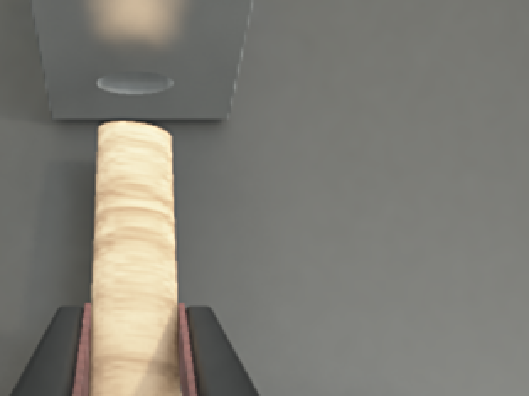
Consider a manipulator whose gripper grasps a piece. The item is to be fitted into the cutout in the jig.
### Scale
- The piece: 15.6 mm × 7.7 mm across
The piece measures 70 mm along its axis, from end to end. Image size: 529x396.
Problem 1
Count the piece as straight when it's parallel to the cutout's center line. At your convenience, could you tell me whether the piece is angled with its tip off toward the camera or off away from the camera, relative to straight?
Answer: Away
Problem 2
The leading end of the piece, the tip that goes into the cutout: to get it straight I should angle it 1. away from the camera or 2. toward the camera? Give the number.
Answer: 2
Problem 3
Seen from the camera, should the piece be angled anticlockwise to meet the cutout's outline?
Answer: Yes
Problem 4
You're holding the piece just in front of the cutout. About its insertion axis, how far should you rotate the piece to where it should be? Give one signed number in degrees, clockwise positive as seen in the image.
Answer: -14°
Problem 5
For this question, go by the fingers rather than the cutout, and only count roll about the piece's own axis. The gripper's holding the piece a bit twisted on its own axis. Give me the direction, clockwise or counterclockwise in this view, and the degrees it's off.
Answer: Clockwise, 14°
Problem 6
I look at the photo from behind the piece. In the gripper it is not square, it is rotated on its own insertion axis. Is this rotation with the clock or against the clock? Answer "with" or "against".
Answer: with
